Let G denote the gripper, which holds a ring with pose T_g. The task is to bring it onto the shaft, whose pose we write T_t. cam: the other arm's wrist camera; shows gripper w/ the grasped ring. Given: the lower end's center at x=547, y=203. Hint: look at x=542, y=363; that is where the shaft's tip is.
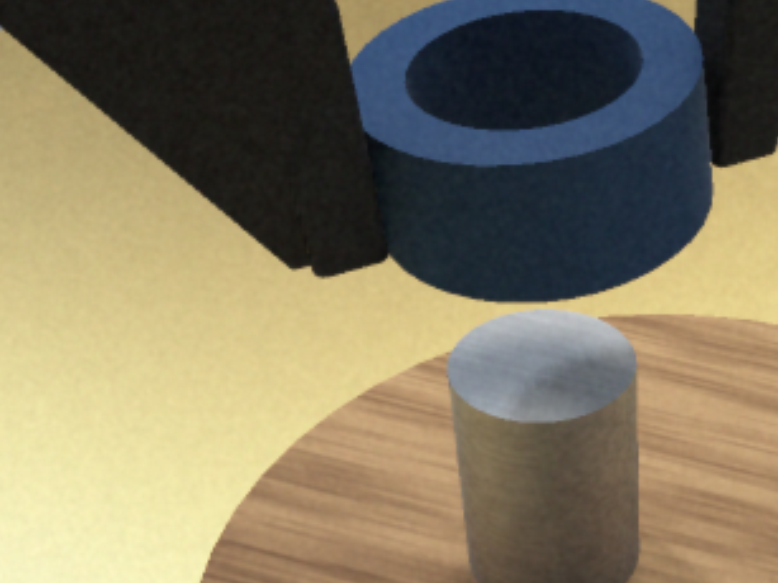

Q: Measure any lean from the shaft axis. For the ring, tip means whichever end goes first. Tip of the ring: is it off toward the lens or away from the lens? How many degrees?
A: Away from the lens, 2°

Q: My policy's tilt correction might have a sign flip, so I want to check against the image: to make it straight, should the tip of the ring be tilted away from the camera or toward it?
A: The tip should be tilted toward the camera.

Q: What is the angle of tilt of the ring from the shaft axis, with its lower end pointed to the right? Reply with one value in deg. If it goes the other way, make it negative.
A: 5

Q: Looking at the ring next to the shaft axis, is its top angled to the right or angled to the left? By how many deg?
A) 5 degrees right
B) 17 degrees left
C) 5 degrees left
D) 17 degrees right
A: C

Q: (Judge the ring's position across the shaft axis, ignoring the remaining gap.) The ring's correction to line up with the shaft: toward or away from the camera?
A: Toward

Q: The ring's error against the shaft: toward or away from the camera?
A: Away

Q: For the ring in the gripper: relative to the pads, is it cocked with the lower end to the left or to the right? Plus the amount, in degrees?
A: 0 degrees

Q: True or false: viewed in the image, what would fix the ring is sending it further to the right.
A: False

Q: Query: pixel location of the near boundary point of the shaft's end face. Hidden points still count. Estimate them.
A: x=546, y=422

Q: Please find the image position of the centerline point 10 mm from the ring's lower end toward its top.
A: x=530, y=102

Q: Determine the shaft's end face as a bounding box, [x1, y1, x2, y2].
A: [447, 309, 636, 422]

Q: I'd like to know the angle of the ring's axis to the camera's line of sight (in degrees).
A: 57

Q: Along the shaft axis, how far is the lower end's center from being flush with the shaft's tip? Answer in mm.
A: 17.0 mm

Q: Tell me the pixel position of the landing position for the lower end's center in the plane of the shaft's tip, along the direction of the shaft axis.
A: x=556, y=358

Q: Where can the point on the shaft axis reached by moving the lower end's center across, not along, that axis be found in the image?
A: x=532, y=207

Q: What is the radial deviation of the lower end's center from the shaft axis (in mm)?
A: 1.5
